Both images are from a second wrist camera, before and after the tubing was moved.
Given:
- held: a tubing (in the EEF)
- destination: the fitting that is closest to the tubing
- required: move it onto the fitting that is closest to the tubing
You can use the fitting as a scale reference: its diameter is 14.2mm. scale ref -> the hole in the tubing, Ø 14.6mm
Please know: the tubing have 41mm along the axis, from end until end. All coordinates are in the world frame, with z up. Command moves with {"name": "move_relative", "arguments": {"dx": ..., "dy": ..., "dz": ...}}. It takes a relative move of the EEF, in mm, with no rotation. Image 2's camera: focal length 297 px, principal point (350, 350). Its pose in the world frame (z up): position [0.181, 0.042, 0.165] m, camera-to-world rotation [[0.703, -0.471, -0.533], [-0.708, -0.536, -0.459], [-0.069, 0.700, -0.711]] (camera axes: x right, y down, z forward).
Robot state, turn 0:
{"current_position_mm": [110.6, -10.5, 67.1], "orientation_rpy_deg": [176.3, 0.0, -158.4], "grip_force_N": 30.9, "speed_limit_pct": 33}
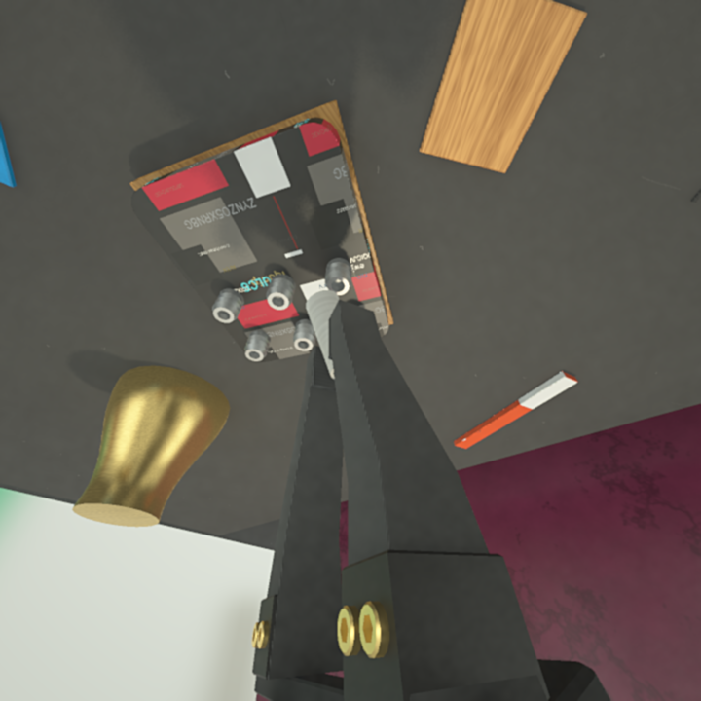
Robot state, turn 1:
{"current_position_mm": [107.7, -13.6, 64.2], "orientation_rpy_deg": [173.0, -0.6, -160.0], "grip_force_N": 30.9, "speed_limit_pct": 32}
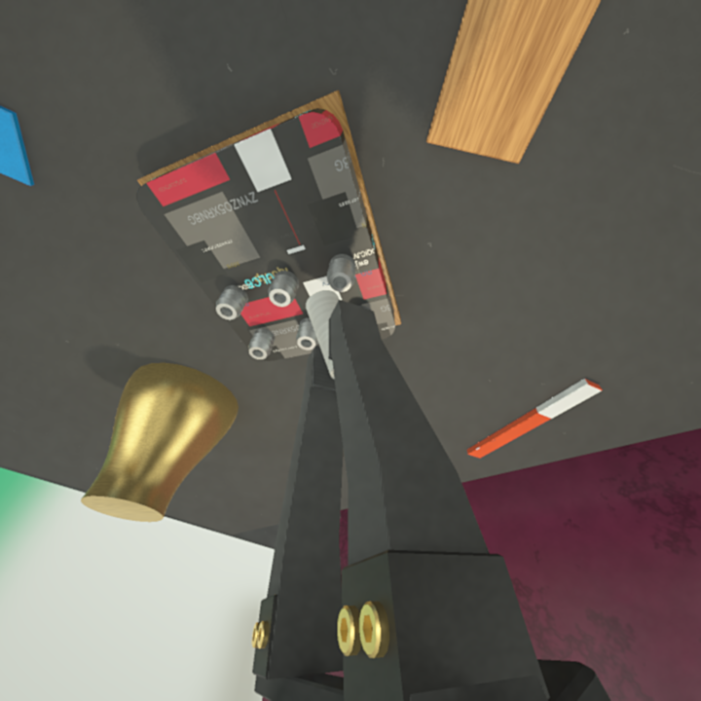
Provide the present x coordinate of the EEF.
107.7

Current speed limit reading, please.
32%

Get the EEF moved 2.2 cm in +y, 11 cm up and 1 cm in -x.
{"name": "move_relative", "arguments": {"dx": -10.0, "dy": 22.0, "dz": 110.0}}
